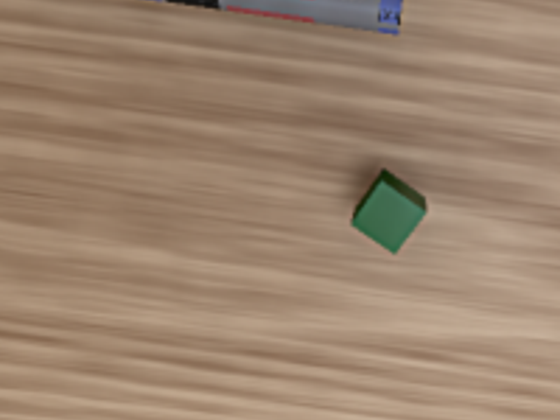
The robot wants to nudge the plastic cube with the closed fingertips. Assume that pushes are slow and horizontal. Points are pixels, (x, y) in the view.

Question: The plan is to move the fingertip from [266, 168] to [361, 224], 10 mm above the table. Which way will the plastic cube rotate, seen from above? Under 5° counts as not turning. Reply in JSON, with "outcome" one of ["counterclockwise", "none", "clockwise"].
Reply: {"outcome": "counterclockwise"}
